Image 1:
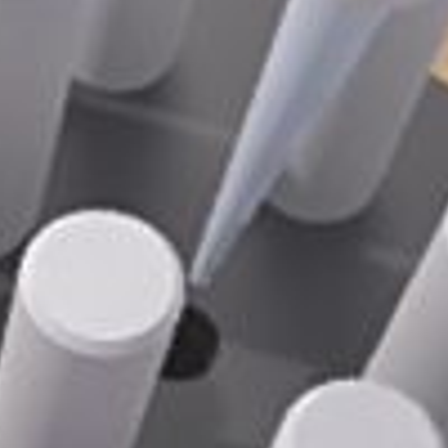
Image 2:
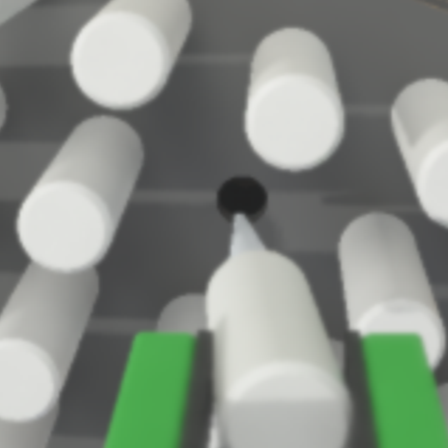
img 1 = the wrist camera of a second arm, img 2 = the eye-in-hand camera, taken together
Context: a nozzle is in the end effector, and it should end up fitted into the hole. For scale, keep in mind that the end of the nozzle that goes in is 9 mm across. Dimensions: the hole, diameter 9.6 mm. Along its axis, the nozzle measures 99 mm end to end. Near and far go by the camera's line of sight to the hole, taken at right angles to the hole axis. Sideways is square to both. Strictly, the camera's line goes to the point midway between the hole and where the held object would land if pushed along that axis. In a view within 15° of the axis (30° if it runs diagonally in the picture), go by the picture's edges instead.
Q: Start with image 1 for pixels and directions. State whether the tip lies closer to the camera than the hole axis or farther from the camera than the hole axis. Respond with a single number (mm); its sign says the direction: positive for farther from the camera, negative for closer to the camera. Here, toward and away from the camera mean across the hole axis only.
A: 0.2
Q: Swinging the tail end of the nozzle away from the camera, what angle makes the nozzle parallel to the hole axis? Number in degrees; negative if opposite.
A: -4.0
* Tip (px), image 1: [198, 278]
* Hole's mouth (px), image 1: [175, 341]
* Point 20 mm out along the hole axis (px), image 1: [212, 240]
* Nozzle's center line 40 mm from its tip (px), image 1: [326, 26]
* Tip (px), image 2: [240, 218]
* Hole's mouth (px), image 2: [242, 200]
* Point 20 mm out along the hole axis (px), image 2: [238, 232]
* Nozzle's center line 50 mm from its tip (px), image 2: [257, 298]
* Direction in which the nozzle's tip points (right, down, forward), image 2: [-0.08, -0.20, 0.98]
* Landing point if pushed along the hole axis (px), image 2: [242, 199]
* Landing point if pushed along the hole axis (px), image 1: [176, 339]
